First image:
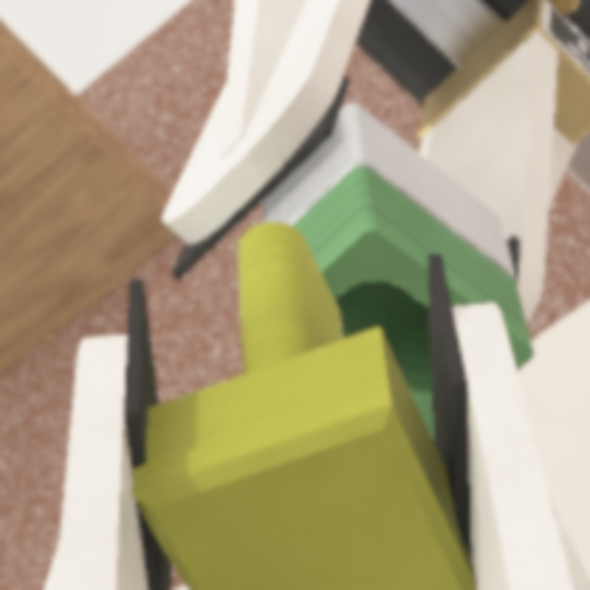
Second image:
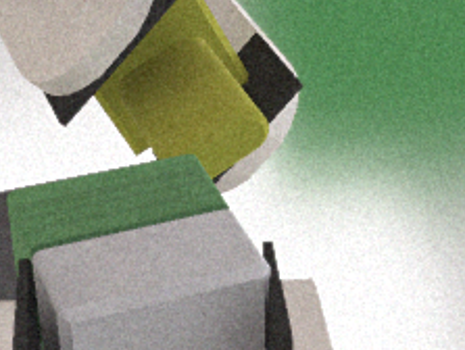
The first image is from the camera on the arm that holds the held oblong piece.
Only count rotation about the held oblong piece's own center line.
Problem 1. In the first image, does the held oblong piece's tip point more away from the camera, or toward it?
Away
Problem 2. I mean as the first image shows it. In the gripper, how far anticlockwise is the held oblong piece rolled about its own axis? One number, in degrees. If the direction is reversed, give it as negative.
+18
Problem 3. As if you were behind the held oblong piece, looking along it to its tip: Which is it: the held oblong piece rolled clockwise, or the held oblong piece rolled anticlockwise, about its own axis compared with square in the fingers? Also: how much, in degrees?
18° anticlockwise
